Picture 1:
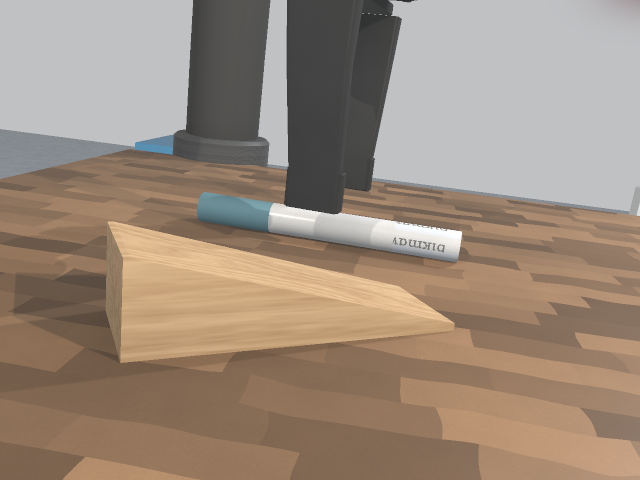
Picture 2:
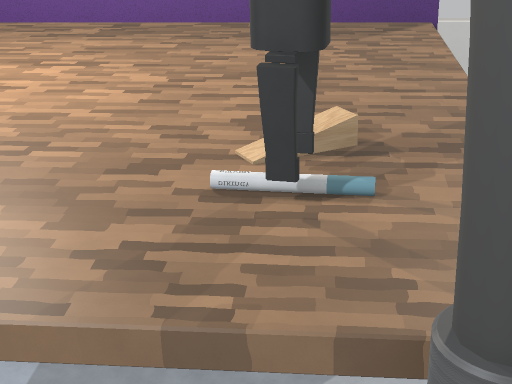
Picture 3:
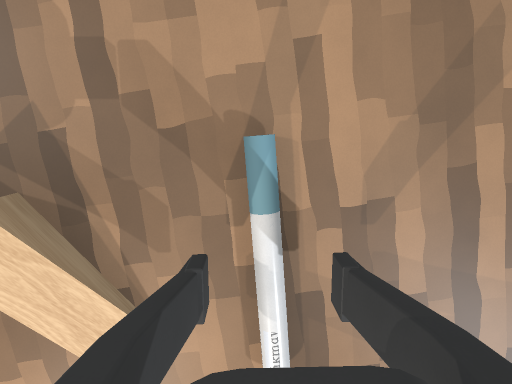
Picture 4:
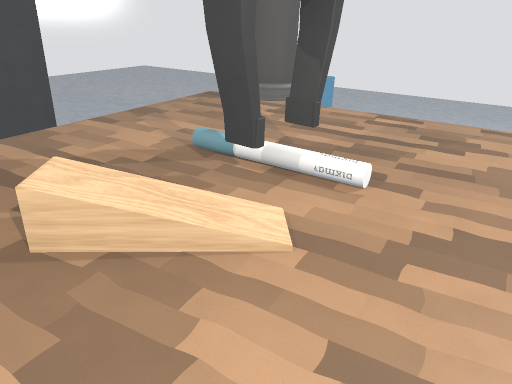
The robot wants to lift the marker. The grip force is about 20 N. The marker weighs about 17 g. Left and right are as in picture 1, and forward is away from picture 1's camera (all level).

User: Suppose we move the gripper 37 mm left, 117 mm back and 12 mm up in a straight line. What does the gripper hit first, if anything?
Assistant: Nothing
